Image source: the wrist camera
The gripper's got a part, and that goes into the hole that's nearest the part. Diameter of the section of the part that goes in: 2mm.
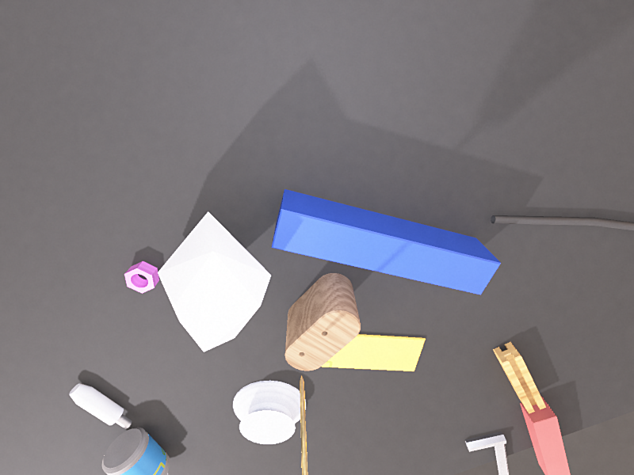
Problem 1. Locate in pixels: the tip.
[301, 375]
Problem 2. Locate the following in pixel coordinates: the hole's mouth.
[301, 354]
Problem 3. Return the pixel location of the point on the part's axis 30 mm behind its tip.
[304, 451]
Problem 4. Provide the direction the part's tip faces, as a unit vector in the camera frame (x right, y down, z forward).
[-0.07, -0.58, 0.81]
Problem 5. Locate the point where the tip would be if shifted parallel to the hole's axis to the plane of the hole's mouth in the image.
[301, 355]
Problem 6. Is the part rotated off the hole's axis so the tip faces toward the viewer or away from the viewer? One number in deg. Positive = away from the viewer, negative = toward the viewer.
-7.5
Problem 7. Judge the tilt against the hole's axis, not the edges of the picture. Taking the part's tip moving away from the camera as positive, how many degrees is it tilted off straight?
-7.5°
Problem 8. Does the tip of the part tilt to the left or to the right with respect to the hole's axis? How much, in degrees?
left, 2.4°
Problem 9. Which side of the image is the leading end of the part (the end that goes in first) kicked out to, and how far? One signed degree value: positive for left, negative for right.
2.4°
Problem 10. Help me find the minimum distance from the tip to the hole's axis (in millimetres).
0.4 mm
